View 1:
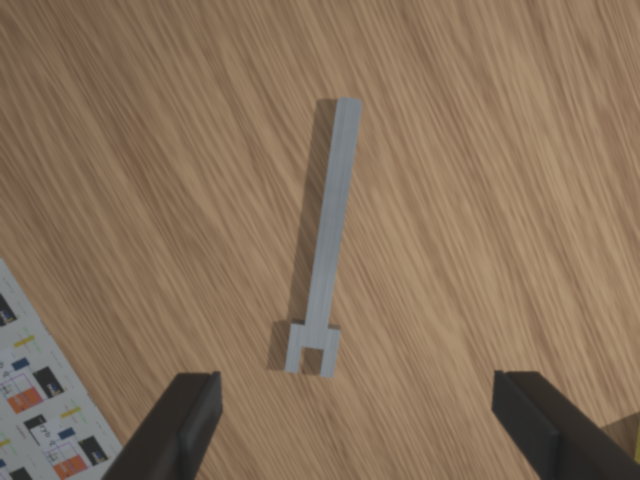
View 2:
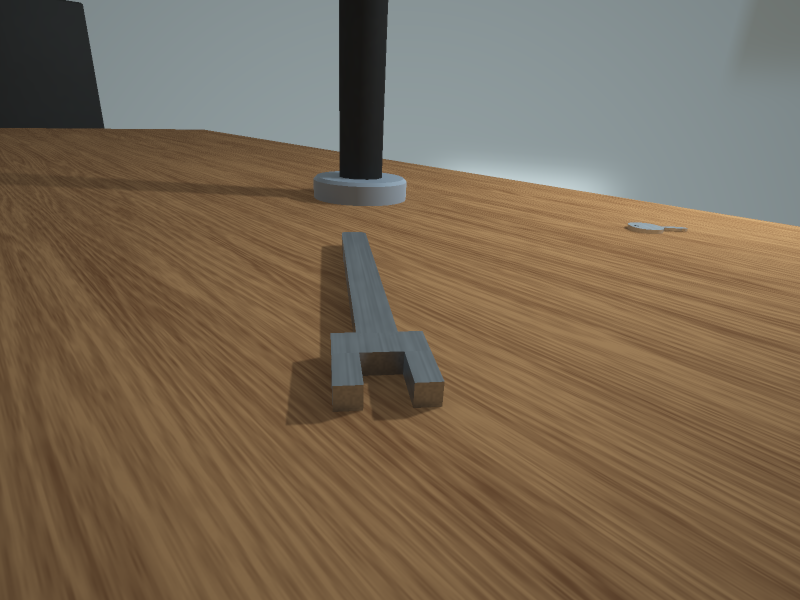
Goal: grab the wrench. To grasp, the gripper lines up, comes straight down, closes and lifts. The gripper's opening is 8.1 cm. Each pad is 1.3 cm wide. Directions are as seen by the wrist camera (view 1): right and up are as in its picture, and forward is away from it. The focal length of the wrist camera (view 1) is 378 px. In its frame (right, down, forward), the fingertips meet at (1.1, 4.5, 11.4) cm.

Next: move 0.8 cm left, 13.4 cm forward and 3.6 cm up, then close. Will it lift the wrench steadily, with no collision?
Yes

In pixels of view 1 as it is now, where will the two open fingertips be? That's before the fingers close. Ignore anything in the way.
(262, 255) and (386, 254)

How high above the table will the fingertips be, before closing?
0.3 cm

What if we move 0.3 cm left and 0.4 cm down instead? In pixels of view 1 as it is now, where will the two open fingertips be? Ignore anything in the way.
(211, 403) and (481, 402)

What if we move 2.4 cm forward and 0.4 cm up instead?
(239, 353) and (461, 352)

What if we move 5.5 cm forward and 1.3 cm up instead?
(254, 313) and (436, 312)

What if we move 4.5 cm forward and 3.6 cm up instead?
(249, 263) and (443, 262)

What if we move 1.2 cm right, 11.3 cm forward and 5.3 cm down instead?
(291, 404) and (427, 404)

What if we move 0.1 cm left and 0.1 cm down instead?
(220, 394) and (489, 392)

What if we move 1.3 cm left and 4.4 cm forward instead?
(218, 349) and (412, 348)

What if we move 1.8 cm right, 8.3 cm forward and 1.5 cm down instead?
(298, 357) and (454, 356)
